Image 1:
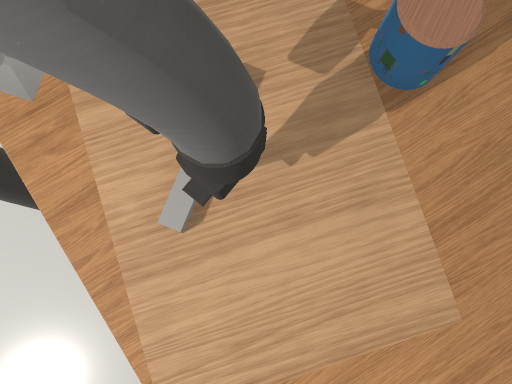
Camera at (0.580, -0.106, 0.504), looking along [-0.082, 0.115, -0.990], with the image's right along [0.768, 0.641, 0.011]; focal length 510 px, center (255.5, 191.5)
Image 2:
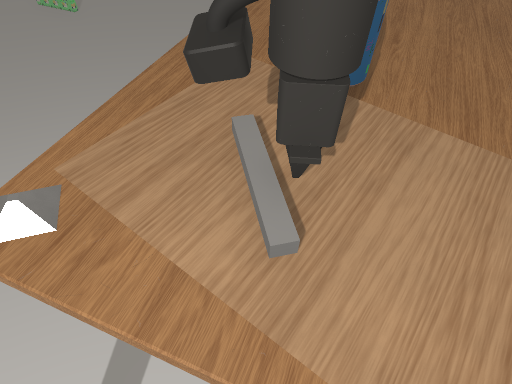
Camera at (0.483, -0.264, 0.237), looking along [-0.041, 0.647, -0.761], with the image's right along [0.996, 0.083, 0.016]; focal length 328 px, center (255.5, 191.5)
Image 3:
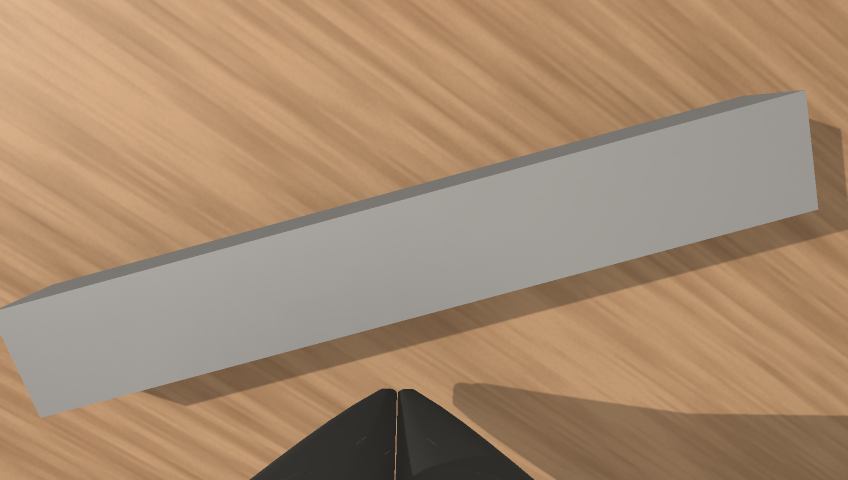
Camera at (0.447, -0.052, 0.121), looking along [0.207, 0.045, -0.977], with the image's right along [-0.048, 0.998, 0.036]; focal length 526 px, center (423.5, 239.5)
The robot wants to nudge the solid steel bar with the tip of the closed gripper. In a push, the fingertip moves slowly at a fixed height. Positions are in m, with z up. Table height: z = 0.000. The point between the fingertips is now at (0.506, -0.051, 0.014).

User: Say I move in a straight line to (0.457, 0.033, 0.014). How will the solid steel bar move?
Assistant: It slides along with almost no turn.
